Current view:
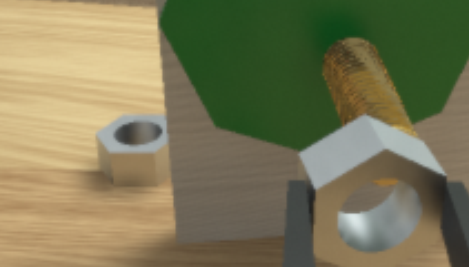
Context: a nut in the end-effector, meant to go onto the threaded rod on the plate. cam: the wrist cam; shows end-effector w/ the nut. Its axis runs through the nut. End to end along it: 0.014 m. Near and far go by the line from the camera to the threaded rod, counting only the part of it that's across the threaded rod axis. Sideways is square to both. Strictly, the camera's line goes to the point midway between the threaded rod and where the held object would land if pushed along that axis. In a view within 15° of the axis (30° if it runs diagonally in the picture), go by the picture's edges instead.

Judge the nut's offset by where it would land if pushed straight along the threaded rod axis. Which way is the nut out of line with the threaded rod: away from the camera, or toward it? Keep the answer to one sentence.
It is out of line toward the camera.
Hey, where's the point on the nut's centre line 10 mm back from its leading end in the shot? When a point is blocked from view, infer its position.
[374, 206]
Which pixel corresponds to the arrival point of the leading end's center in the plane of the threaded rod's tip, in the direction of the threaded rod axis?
[339, 122]
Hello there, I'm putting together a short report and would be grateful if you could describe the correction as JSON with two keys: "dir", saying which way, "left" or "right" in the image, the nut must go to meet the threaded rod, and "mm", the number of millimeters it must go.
{"dir": "right", "mm": 7.7}
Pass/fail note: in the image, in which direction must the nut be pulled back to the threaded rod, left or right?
Right
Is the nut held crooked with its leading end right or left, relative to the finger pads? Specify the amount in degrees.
10° left
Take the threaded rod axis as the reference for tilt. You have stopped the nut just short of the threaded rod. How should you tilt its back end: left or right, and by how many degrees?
Left, 5°
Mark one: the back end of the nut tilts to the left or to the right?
right
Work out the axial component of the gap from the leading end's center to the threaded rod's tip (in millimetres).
23.6
